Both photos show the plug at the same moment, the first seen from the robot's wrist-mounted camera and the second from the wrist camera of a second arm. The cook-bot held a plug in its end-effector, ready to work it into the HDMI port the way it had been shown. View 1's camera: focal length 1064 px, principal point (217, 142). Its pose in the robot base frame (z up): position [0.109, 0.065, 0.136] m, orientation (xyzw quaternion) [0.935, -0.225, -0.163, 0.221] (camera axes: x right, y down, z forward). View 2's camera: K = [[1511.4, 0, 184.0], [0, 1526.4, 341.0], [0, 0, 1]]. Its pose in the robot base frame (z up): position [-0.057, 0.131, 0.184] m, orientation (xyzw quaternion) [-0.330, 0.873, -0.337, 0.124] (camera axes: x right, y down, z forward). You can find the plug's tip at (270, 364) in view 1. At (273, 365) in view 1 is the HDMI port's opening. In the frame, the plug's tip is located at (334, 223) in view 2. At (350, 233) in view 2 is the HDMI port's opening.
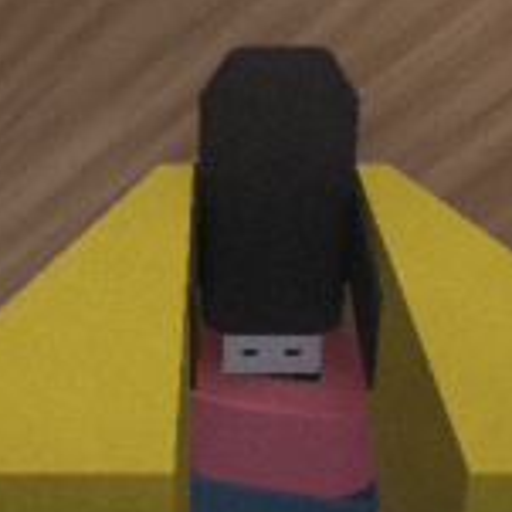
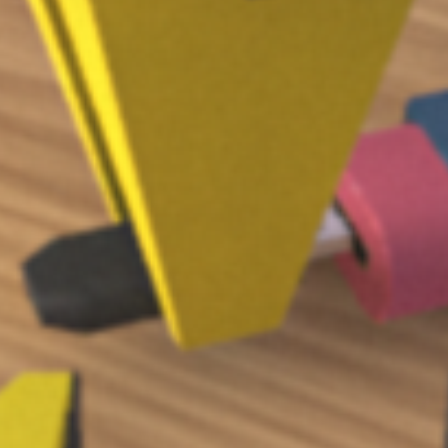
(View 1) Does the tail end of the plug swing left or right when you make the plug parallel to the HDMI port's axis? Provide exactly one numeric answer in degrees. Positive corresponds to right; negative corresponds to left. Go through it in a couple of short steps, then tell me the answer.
Tip at (270, 364)
50 mm back along its center line: (280, 57)
If it were straight, that would be at (280, 57)
The difference has a component of 0.0 px right
At about 8.04 px/mm, that's 0.0 / 8.04 = 0.0 mm
Its tail end leans asin(0.0 / 50) = 0° that way
So: 0

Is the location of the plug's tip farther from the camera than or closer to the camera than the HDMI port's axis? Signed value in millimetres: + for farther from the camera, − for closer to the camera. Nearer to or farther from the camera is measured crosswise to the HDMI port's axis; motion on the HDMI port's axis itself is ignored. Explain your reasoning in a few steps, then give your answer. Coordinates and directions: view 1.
View 1: tip at (270, 364), HDMI port at (273, 365)
View 2: tip at (334, 223), HDMI port at (350, 233)
Let g be the gap along the axis, d the offset away from view 1's camera, and s the offset to the right in view 1
s ≈ -0.5 mm
In view 1 it looks 0.1 mm out along the axis: 0.75 g + 0.66 d = 0.1
In view 2 it looks -2.2 mm across the axis (down is positive): 0.78 d - 0.63 s = -2.2
Solving: g = 3.0 mm, d = -3.2 mm
So: -3.2

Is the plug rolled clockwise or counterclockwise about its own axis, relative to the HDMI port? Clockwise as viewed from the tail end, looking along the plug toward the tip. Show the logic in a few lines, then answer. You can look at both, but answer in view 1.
Across its tip, its midline runs from (223, 364) to (317, 364)
Matched to the HDMI port, that would run from (224, 357) to (317, 370)
So it's rolled about 12° counterclockwise
So: Counterclockwise

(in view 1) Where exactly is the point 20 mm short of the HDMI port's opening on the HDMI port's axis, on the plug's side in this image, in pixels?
(277, 258)

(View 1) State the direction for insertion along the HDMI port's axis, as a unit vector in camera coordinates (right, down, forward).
[0.00, 0.87, 0.50]

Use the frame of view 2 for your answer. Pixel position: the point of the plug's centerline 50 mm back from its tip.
(32, 294)

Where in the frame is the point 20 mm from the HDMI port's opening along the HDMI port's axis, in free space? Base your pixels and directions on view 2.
(234, 261)

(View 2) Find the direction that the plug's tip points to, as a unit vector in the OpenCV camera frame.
[0.95, -0.23, 0.22]

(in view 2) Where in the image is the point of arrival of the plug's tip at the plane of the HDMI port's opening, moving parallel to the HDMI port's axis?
(352, 219)

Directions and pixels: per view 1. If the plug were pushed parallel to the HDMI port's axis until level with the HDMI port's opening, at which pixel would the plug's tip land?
(269, 379)
